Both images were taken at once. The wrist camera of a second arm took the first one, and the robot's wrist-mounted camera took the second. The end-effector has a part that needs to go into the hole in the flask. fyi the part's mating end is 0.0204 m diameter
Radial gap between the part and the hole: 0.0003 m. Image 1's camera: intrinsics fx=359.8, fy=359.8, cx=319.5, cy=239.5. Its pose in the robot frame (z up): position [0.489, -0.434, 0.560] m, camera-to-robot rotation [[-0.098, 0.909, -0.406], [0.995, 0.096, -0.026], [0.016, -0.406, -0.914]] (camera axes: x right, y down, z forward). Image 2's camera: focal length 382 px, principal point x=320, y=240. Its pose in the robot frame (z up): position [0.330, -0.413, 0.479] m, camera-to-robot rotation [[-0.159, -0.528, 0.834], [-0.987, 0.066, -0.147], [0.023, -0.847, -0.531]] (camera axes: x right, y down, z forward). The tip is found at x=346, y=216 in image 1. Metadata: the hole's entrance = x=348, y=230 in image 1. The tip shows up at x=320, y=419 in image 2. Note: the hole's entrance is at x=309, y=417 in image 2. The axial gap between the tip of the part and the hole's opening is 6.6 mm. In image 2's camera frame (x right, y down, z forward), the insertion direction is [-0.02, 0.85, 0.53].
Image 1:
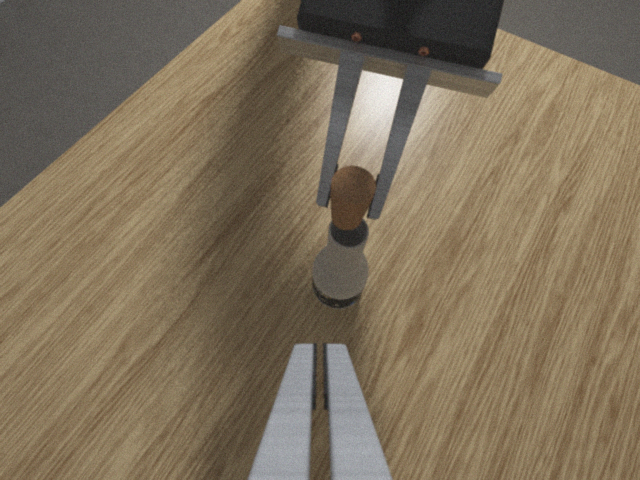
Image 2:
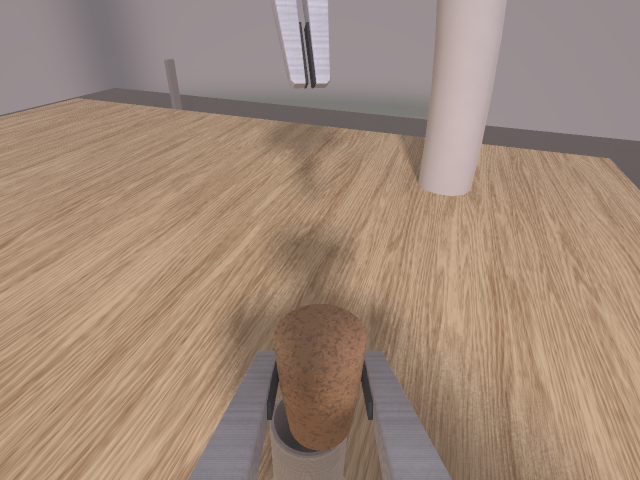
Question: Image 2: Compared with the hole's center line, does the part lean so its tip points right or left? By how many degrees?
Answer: 1° right
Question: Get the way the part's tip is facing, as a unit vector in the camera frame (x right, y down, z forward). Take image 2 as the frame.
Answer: [0.00, 0.84, 0.54]
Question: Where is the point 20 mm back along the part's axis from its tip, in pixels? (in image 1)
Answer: x=350, y=198
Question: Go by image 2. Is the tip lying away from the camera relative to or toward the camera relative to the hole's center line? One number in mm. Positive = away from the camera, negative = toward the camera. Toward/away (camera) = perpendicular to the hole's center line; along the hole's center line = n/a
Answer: -5
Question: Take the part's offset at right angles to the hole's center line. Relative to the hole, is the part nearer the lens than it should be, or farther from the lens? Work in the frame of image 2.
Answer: Nearer
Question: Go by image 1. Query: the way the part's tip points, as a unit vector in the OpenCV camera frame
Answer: [-0.04, 0.41, 0.91]
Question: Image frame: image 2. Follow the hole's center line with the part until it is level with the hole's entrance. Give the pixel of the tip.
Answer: x=319, y=433
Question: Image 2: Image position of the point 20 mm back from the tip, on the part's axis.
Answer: x=320, y=372
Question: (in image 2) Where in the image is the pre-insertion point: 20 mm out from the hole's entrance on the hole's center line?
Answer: x=309, y=373
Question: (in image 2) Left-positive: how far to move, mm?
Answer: 3 mm
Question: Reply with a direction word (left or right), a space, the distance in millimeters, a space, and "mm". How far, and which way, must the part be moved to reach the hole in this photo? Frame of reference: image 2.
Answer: left 3 mm
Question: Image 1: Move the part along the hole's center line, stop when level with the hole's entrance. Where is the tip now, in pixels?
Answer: x=345, y=221
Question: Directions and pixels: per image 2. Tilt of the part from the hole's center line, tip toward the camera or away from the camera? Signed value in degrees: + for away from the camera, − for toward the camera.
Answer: 0
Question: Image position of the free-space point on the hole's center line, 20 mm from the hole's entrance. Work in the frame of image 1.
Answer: x=352, y=213
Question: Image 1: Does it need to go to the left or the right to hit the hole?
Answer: right
